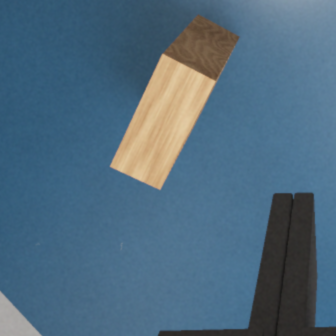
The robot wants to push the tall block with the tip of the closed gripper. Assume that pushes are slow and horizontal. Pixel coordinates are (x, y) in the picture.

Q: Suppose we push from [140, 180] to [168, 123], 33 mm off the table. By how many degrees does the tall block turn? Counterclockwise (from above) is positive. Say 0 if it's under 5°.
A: 0
